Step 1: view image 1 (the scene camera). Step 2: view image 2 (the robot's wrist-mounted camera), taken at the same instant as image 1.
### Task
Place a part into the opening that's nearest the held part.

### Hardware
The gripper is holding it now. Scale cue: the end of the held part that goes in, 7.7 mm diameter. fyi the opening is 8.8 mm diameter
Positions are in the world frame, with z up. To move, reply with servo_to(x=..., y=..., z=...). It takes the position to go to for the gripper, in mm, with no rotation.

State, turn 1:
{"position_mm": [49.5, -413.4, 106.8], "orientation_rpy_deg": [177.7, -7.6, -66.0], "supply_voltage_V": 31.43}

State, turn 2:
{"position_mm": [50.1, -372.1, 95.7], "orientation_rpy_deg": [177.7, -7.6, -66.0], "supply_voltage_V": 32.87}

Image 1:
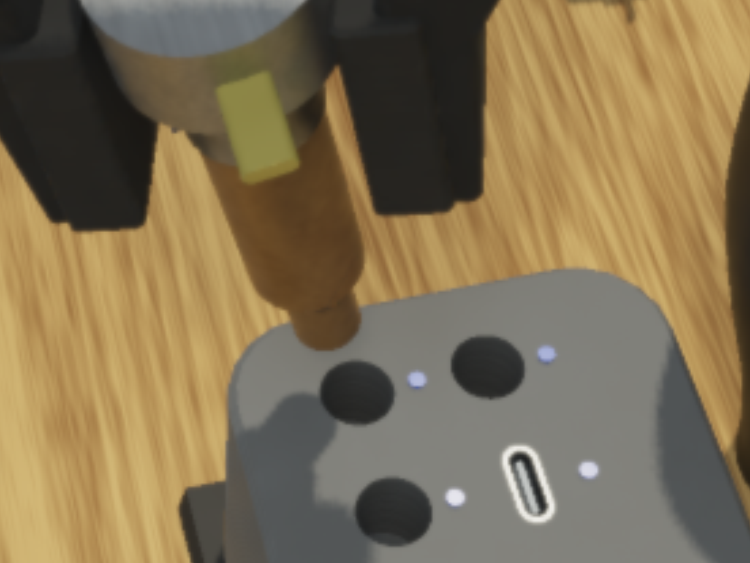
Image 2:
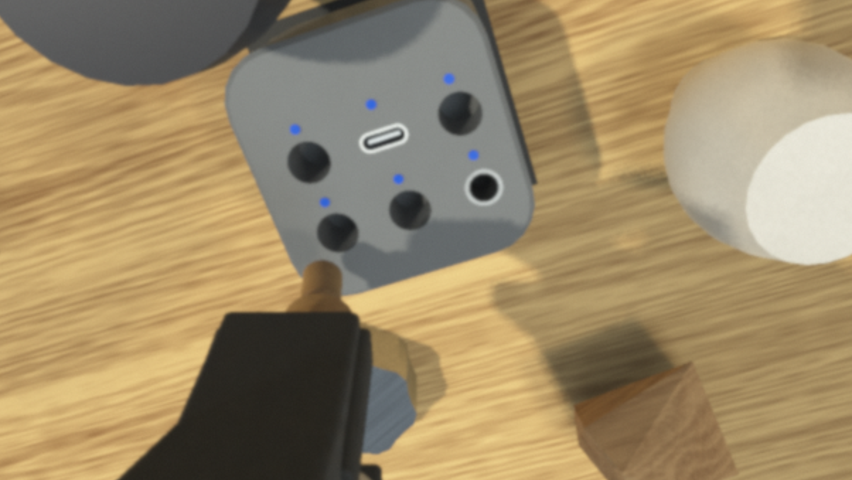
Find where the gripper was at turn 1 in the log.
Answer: [49.5, -413.4, 106.8]
